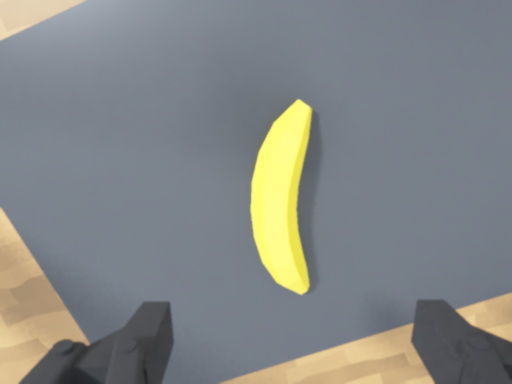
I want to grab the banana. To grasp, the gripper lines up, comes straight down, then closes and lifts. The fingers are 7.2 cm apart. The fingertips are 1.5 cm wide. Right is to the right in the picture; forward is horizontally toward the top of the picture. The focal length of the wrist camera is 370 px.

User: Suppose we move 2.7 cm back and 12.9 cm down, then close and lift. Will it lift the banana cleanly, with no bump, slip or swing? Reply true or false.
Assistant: true
